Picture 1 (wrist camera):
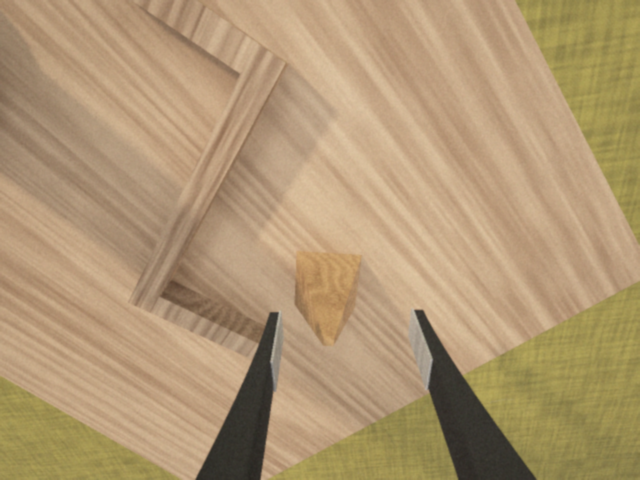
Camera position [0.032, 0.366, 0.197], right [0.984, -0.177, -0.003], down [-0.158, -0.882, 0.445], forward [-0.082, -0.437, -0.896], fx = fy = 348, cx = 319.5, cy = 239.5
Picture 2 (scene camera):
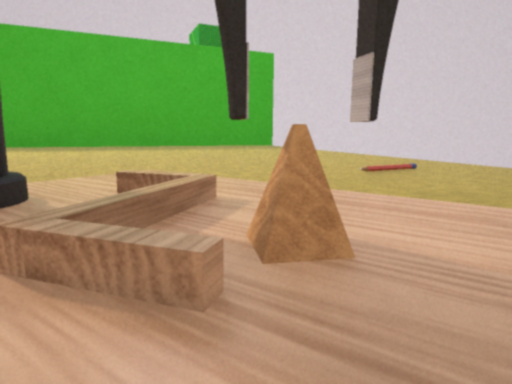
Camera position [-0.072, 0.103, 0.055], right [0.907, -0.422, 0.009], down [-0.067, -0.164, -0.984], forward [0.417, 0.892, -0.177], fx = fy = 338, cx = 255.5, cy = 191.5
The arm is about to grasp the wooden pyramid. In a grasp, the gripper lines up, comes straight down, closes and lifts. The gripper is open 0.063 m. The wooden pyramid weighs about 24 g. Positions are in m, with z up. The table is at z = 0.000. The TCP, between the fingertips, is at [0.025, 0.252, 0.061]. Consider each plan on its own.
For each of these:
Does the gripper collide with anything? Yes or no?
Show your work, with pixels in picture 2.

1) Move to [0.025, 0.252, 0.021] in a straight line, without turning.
Path of the gripper's tip: [304, 120] to [301, 196]
Height above the table: 0.061 m to 0.021 m
Nothing is in the way.
Answer: No

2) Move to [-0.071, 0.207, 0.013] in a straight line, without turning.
Path of the gripper's tip: [304, 120] to [111, 272]
Height above the table: 0.061 m to 0.013 m
After 0.043 m, a finger hits the wooden pyramid at [312, 157].
Answer: Yes

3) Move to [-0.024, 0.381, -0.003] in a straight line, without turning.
Path of the gripper's tip: [304, 120] to [166, 202]
Height above the table: 0.061 m to -0.003 m
After 0.098 m, a finger hits the Z-shaped block at [153, 185].
Answer: Yes
